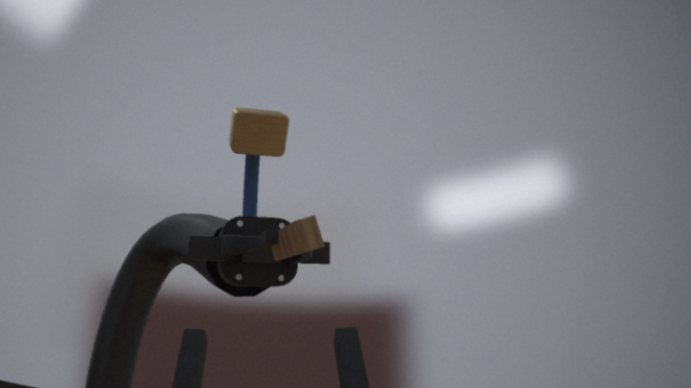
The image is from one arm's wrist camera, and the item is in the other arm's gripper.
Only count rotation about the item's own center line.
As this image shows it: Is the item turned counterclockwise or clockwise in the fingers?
counterclockwise

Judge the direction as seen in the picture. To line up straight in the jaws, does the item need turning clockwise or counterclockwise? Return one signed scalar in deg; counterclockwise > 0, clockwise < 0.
-19

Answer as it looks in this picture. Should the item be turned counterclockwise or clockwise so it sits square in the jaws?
clockwise
